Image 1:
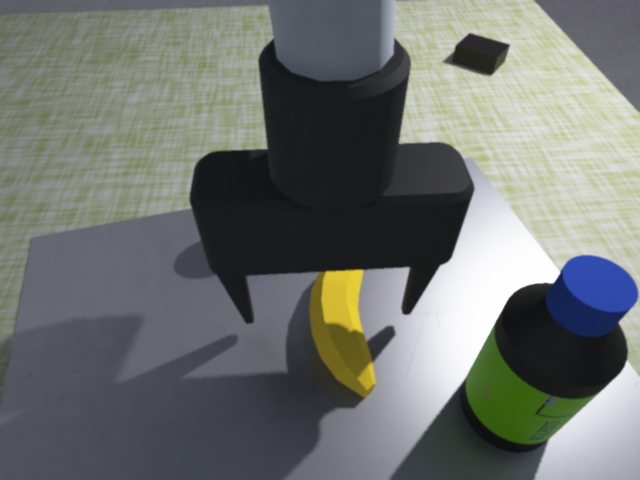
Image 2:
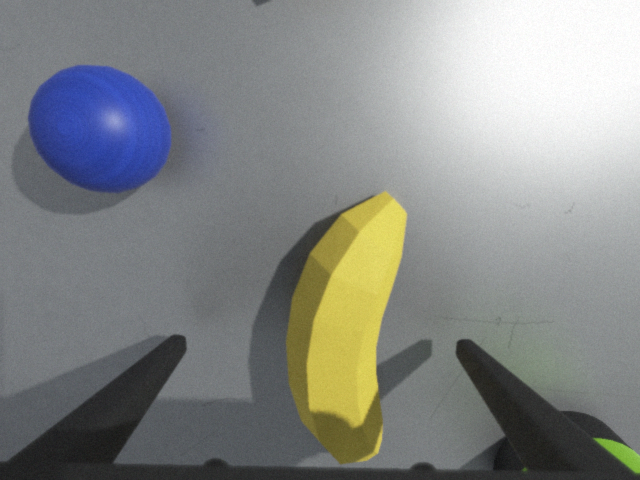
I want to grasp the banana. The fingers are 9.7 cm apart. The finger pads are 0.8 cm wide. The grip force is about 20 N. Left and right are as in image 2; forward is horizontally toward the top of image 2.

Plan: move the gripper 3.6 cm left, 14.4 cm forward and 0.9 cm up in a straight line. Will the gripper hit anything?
Yes
